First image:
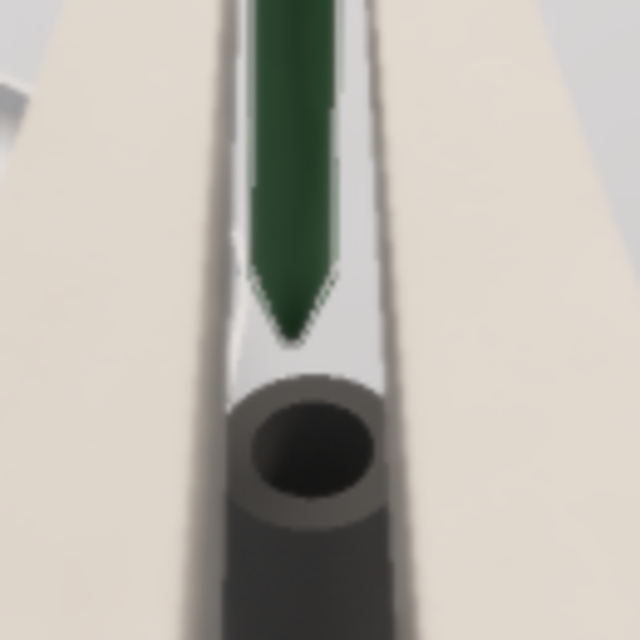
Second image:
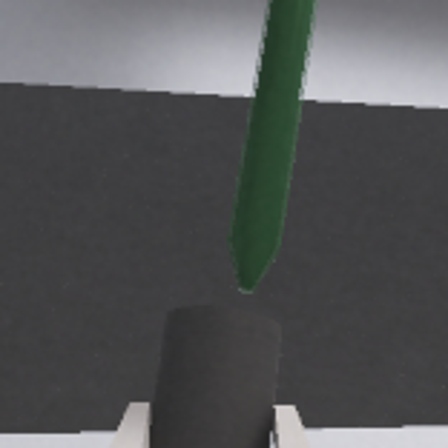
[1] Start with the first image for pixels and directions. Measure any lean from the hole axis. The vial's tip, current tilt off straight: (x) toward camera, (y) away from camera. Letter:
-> x
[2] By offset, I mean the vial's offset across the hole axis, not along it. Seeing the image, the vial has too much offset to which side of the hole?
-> The left
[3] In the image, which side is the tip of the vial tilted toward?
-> Left
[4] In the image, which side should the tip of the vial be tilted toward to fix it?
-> Right
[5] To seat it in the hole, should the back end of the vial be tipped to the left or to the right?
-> left
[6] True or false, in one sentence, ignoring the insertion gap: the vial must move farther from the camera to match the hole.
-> False, it must not move farther from the camera.
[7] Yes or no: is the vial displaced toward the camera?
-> No
